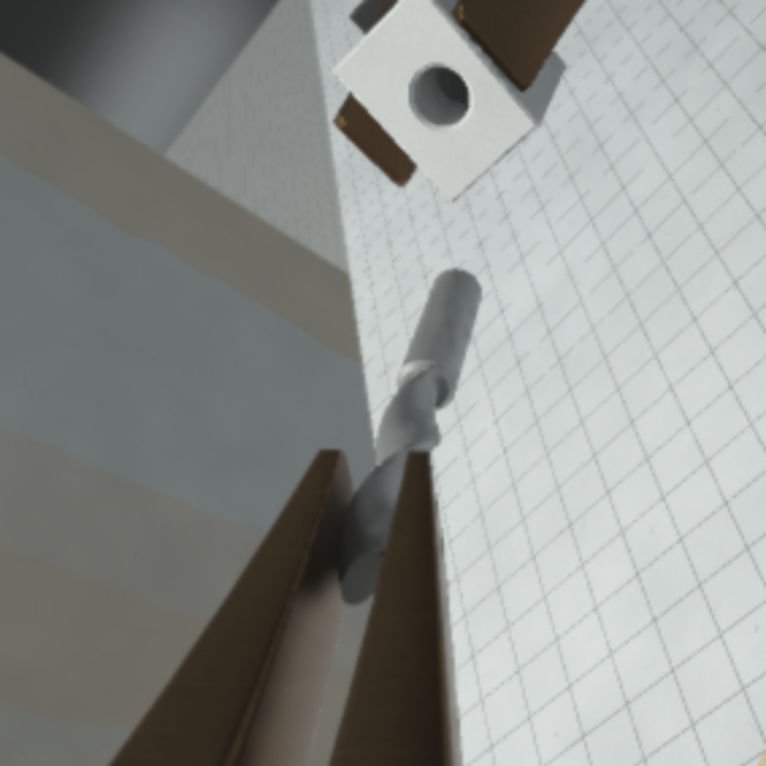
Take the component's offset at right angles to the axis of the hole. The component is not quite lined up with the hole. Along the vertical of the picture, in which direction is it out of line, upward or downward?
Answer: Downward
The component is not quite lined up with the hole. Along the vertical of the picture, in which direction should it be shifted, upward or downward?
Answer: Upward
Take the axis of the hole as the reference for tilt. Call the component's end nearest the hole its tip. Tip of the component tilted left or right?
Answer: Left
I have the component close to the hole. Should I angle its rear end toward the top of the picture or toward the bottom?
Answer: Top
